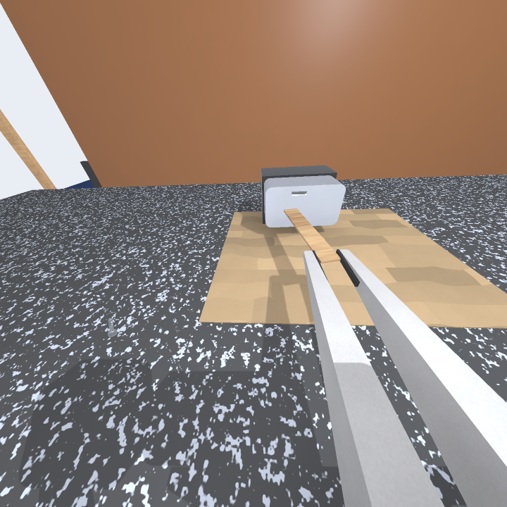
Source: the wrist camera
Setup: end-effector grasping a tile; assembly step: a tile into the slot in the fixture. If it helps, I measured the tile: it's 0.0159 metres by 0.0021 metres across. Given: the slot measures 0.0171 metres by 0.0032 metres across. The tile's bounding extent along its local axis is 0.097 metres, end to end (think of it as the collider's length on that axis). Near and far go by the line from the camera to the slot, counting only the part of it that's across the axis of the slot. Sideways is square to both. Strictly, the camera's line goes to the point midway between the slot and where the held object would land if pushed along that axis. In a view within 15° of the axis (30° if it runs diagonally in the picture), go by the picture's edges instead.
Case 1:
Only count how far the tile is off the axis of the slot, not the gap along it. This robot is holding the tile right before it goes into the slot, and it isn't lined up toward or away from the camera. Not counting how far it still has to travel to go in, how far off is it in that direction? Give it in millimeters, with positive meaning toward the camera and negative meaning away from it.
-8.4 mm
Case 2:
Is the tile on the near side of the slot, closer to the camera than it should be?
No
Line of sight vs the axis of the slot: 22.6 degrees
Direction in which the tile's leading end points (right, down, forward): [-0.15, -0.59, 0.79]
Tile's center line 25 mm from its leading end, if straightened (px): (293,219)
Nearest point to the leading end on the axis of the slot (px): (301,196)
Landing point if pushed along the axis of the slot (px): (288,206)
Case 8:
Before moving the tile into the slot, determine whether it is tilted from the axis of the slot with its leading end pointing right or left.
Left
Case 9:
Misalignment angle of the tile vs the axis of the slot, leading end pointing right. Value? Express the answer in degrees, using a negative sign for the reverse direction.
-7.9
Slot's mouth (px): (299,193)
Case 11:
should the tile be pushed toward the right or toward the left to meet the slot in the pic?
toward the right
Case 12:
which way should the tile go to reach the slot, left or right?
right
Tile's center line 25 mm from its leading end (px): (297,219)
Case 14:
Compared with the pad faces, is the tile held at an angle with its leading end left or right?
Left
